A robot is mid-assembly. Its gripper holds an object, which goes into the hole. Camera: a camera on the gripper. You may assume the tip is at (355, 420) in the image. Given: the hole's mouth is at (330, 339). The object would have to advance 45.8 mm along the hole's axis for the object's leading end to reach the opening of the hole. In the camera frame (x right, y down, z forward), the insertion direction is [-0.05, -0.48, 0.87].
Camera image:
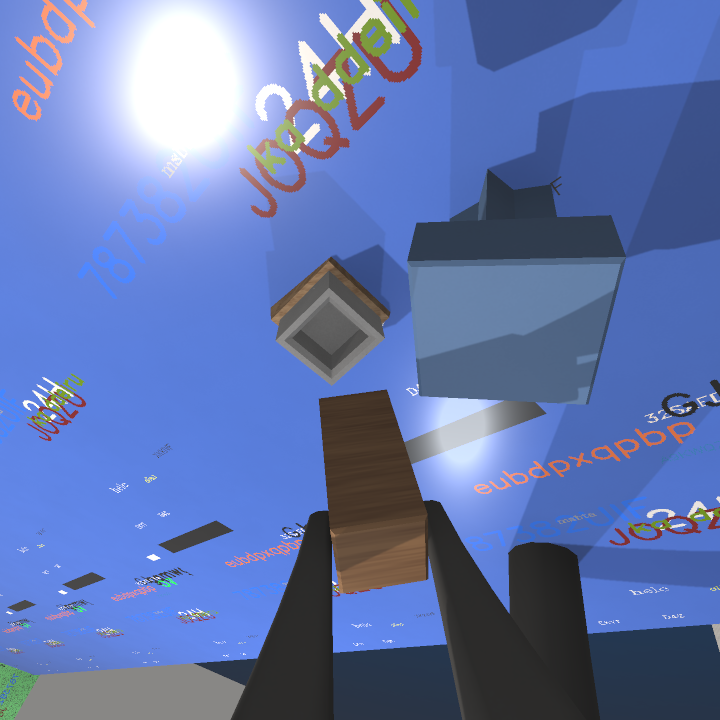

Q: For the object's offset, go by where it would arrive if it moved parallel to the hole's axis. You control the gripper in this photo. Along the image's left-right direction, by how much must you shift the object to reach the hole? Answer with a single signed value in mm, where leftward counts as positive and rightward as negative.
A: +7 mm
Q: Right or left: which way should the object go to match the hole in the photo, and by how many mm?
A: Left, 7 mm
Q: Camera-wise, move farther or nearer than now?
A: Nearer
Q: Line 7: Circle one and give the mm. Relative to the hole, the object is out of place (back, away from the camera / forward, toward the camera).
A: Back, away from the camera, 5 mm
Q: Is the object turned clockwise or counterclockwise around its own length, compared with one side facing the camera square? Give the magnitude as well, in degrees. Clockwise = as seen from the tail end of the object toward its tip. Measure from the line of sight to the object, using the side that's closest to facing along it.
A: 4.3 degrees clockwise
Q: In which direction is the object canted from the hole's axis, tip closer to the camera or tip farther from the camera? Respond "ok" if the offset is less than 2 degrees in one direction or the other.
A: ok
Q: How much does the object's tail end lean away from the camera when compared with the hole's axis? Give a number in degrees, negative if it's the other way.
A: -0.9
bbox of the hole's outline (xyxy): [291, 303, 369, 372]
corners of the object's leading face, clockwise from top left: (321, 399), (383, 390), (387, 440), (328, 448)
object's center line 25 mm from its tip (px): (366, 476)
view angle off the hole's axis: 26.8 degrees
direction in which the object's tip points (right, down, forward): [-0.12, -0.47, 0.88]
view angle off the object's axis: 35.9 degrees
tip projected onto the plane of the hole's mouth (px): (349, 349)
